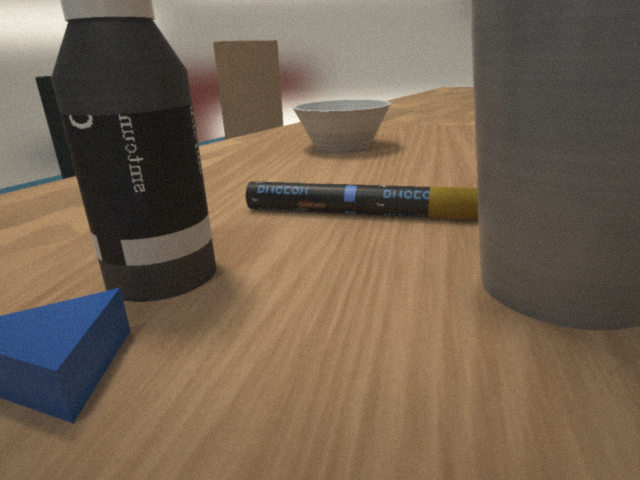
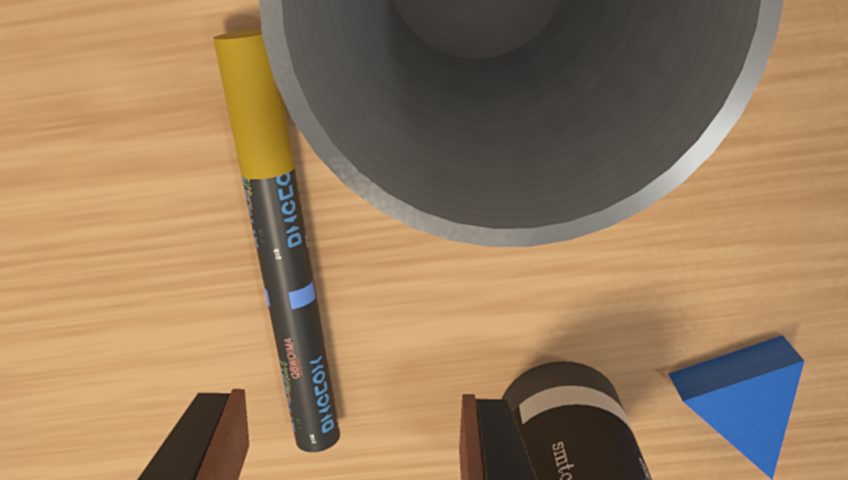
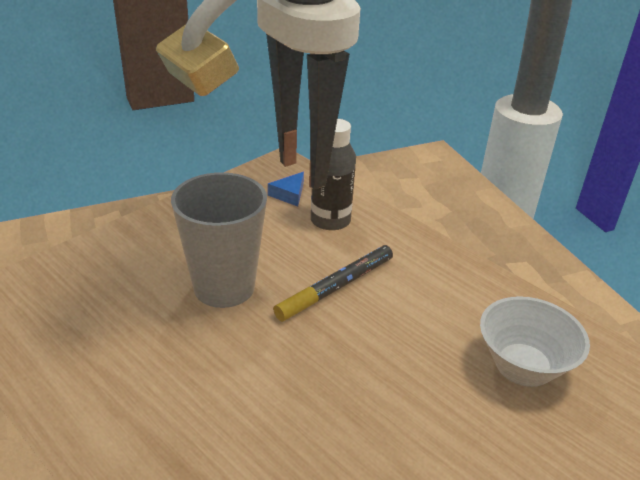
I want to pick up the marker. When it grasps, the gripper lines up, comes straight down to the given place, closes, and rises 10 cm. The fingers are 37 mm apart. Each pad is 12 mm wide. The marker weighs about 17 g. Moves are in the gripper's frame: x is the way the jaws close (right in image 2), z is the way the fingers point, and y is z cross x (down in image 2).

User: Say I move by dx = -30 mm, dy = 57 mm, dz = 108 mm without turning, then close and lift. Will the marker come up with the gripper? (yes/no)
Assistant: yes
